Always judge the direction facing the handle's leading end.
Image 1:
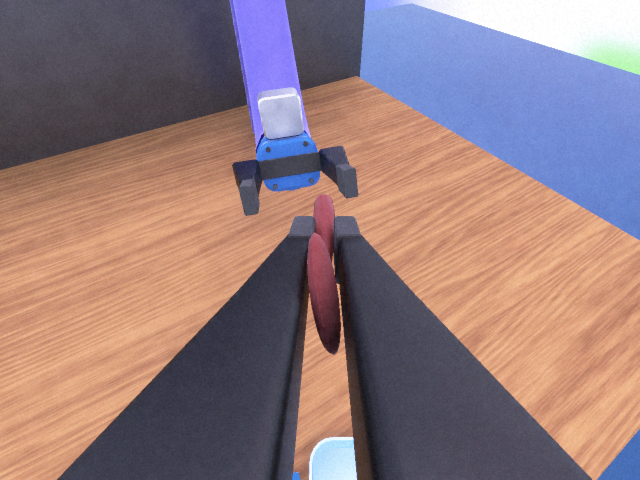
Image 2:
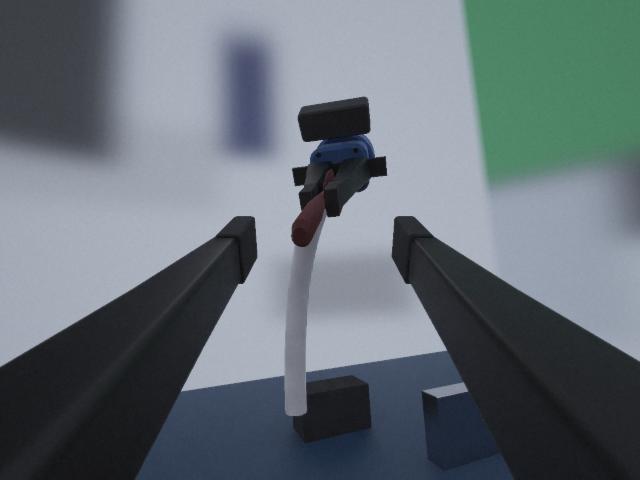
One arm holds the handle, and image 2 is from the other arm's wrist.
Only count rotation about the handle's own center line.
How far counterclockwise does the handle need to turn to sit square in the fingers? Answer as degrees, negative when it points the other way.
13
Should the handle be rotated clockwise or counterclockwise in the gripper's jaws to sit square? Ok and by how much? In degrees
Counterclockwise, 13°
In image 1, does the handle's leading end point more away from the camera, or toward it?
Away
